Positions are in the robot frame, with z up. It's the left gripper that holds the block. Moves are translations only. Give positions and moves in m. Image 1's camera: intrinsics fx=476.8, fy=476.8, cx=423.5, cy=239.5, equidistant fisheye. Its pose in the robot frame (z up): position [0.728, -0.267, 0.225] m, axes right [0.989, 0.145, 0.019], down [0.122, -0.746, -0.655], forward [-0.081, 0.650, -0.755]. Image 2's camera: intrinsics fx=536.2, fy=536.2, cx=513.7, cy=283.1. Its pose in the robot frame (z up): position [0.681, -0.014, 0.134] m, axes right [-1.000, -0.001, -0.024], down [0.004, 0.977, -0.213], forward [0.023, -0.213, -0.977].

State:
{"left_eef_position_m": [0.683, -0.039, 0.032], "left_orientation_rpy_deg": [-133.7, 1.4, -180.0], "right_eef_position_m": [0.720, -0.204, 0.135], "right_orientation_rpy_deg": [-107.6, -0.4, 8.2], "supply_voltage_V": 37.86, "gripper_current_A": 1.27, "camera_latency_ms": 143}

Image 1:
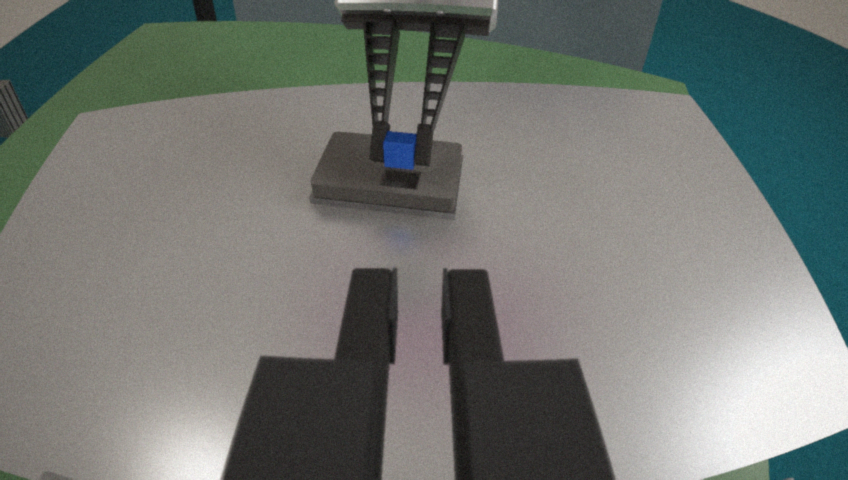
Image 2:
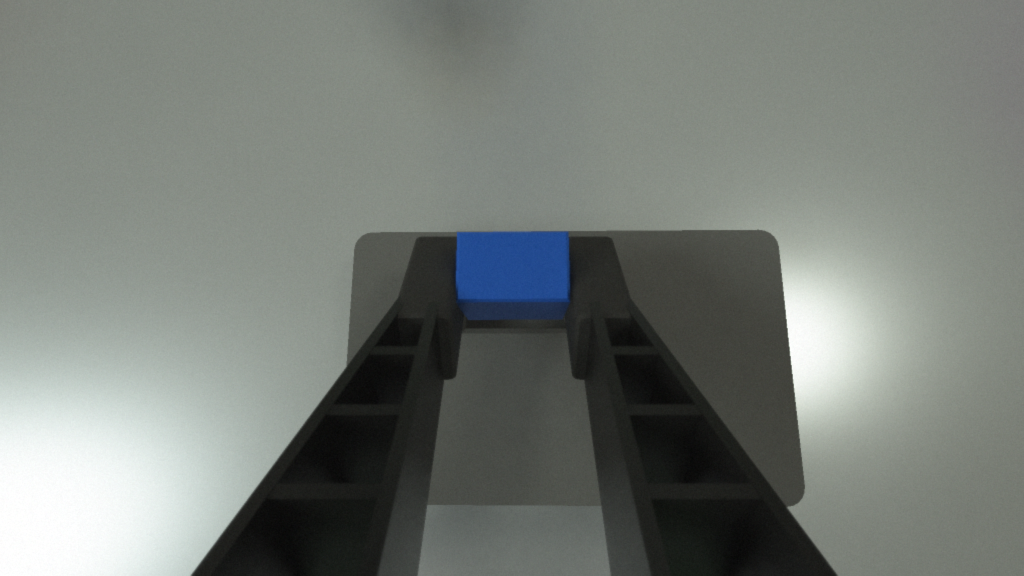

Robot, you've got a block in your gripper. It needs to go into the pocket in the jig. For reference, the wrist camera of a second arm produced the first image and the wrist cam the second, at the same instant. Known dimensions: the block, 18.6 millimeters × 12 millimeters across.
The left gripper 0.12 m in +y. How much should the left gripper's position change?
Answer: [0.000, 0.120, 0.000]
